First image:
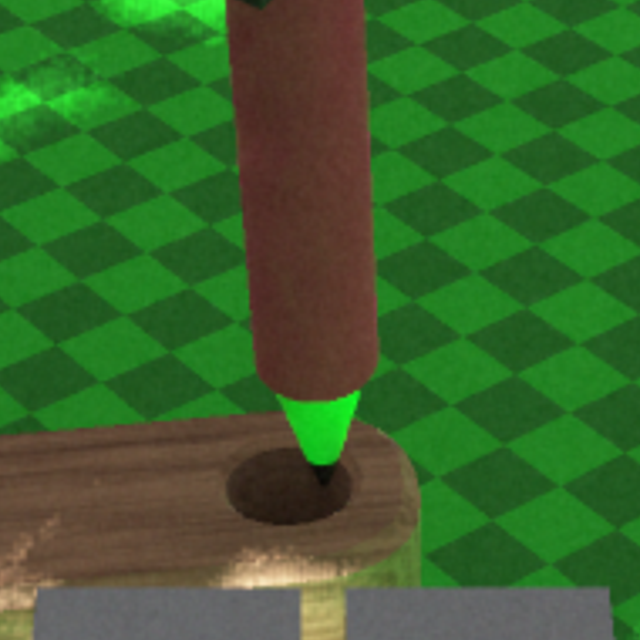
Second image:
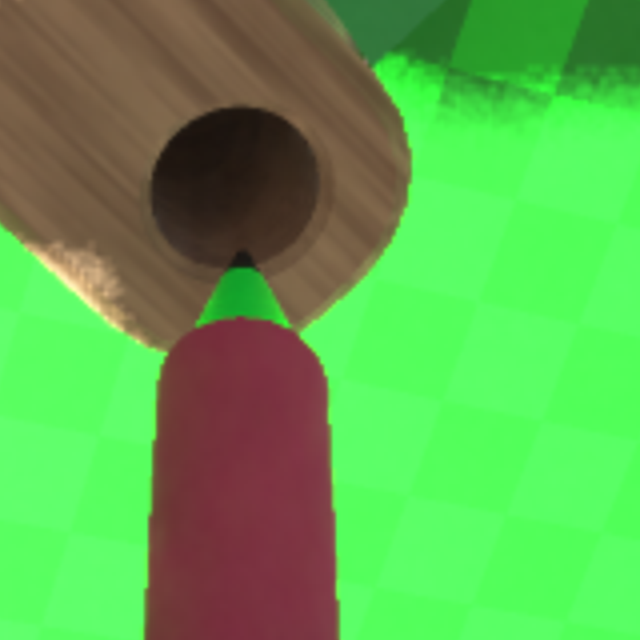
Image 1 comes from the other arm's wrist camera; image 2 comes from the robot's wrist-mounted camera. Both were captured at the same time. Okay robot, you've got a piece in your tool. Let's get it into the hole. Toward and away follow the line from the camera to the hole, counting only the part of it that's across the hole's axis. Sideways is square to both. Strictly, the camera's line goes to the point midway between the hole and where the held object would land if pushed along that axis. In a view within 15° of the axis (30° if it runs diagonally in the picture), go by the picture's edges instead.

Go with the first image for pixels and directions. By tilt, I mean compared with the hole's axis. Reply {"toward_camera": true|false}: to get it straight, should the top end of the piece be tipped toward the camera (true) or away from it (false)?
{"toward_camera": false}
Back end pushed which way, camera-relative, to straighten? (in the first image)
Away from the camera.
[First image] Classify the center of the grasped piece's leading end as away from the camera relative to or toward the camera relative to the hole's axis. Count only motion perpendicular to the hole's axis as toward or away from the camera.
toward
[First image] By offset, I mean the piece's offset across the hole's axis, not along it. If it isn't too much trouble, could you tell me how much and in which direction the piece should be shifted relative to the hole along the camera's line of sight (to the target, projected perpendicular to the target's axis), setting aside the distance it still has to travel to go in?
2.6 mm away from the camera
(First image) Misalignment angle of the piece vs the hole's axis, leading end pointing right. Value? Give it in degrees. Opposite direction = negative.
1
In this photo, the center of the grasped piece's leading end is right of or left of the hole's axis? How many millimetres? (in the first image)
right, 3.5 mm
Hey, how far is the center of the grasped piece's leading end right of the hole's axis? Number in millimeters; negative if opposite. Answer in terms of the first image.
3.5
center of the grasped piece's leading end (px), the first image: [324, 481]
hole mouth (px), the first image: [288, 479]
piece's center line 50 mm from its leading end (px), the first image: [301, 113]
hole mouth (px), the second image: [237, 193]
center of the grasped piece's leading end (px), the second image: [242, 256]
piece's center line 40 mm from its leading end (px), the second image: [241, 581]
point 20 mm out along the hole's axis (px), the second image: [291, 303]
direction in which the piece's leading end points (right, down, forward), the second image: [-0.02, -0.59, 0.81]
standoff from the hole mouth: 1.5 mm
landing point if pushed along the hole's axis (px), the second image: [239, 248]
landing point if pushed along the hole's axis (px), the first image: [324, 493]
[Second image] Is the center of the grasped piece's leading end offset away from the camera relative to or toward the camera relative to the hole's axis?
away
